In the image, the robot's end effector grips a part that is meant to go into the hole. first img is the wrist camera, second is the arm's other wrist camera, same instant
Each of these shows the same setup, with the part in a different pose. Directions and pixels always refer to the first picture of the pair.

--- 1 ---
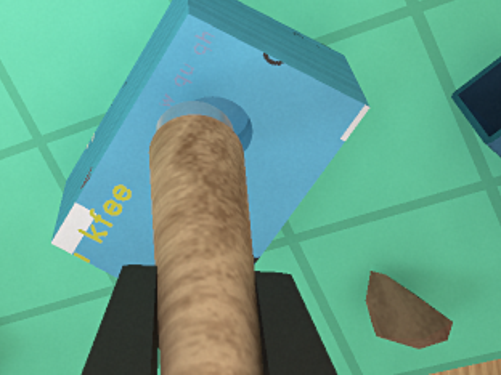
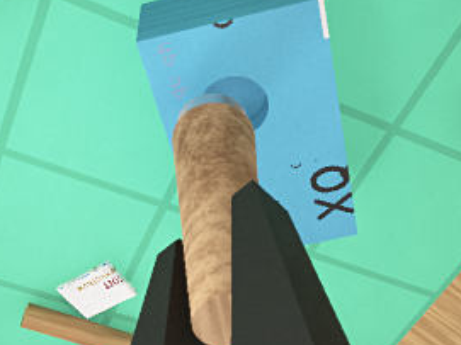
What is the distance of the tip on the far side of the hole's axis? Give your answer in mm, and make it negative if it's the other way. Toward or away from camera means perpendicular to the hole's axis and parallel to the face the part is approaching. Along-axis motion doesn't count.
-4

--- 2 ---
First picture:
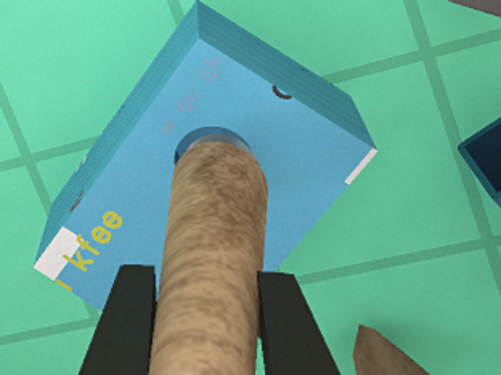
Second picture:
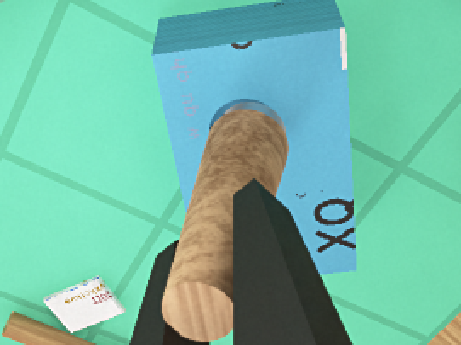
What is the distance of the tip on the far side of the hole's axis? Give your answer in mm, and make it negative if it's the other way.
1

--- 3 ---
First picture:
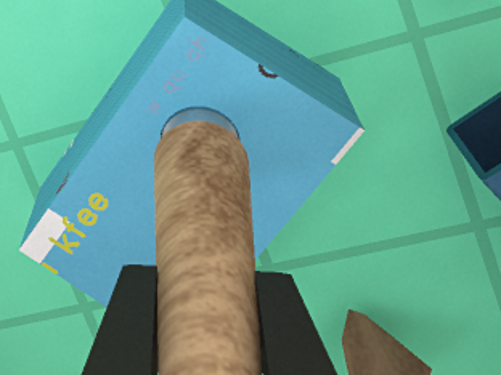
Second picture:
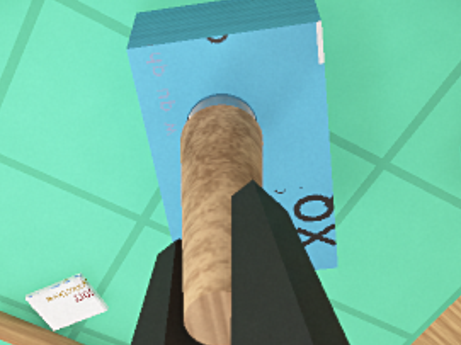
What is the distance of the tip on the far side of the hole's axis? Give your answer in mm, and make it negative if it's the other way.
0

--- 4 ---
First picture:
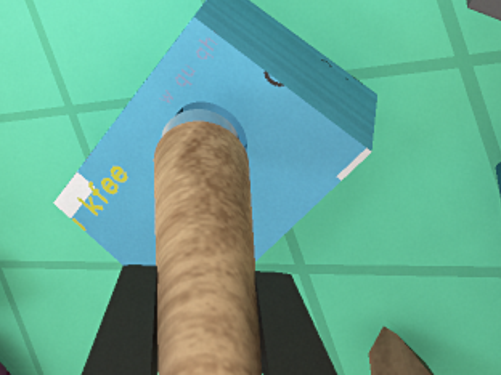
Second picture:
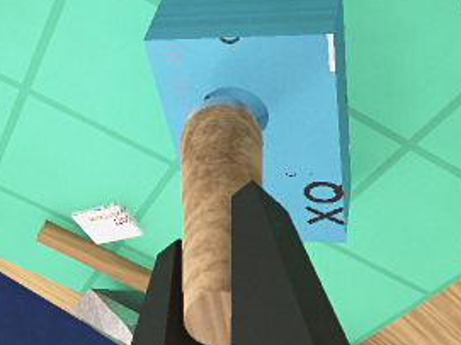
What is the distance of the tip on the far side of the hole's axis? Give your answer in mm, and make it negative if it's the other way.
-2
